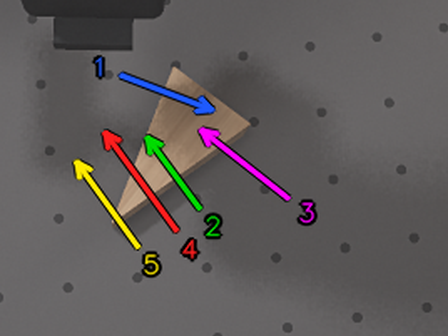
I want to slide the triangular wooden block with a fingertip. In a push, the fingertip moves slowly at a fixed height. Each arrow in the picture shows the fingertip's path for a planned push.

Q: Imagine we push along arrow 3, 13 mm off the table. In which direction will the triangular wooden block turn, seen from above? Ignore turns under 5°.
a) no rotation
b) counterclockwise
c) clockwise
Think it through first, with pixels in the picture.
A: The push goes from (287, 197) to (202, 130).
In the picture, it goes mostly left.
The center of mass is at (177, 143).
The push's line passes above the center of mass.
Pushing left, above the center of mass, turns it counterclockwise.
Answer: b
